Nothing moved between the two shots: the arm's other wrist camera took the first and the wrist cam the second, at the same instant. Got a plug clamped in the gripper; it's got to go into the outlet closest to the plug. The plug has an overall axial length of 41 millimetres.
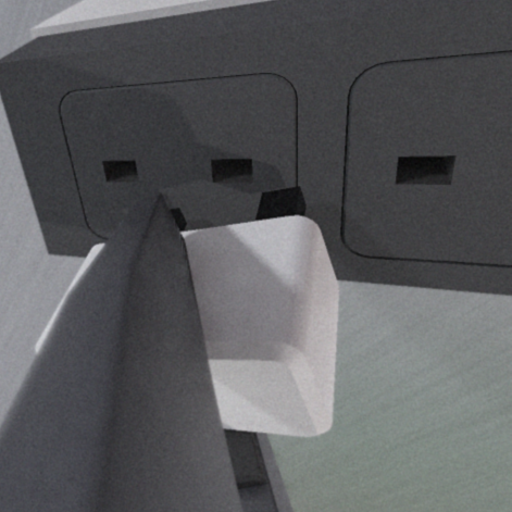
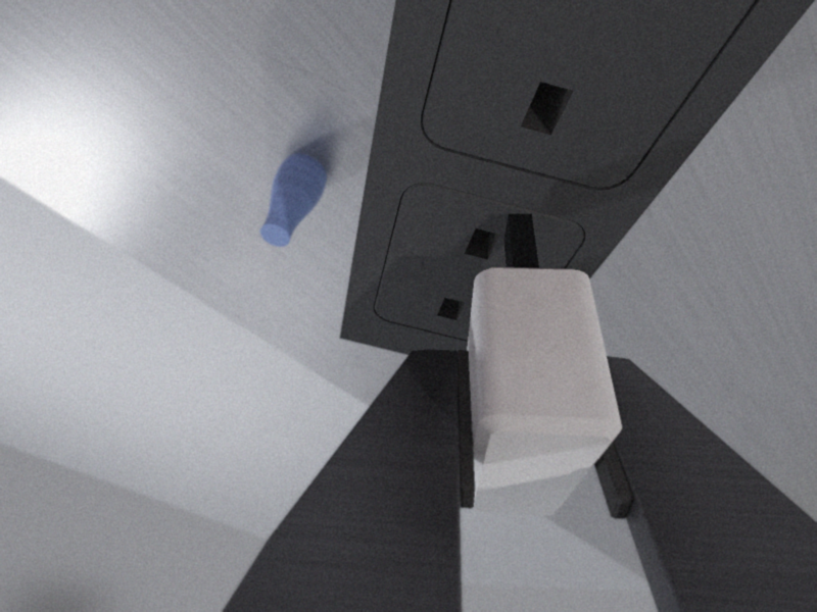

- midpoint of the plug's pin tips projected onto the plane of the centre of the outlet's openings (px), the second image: [509, 257]
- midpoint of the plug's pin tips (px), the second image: [509, 266]
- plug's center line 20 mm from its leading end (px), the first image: [198, 280]

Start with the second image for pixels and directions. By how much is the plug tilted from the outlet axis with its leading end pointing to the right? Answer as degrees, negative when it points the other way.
-4

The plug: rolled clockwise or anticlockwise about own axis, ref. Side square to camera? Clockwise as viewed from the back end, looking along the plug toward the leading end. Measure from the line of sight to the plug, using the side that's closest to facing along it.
clockwise
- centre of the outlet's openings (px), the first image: [173, 171]
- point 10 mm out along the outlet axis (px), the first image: [158, 197]
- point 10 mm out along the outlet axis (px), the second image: [461, 316]
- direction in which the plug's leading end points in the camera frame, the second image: [0.08, -0.79, 0.61]

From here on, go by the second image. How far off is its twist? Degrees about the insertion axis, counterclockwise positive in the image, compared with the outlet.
+14
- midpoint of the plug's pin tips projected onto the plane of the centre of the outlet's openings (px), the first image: [225, 200]
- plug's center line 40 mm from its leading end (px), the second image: [526, 472]

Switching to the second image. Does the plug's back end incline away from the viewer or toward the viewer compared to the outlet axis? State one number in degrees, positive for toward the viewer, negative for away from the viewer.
-2
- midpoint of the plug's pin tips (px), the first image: [222, 207]
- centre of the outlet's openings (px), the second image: [465, 279]

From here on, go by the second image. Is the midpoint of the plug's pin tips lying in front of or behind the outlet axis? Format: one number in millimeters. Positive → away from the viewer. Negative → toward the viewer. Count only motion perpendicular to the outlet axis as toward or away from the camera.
-7

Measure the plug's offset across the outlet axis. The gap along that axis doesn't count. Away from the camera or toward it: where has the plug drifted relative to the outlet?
Toward it

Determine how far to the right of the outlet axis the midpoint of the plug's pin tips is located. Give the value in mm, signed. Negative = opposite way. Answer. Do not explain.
9

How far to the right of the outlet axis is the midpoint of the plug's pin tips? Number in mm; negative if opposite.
9
